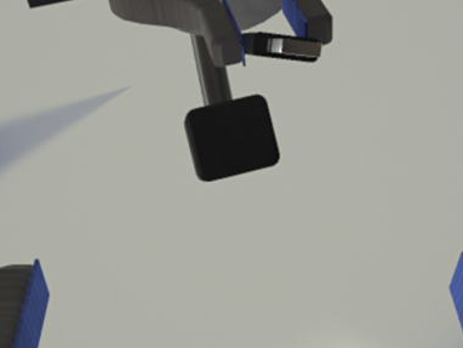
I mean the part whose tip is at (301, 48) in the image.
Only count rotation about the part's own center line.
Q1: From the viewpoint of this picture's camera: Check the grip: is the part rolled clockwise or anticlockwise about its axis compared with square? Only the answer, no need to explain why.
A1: Clockwise
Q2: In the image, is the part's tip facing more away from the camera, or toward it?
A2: Toward
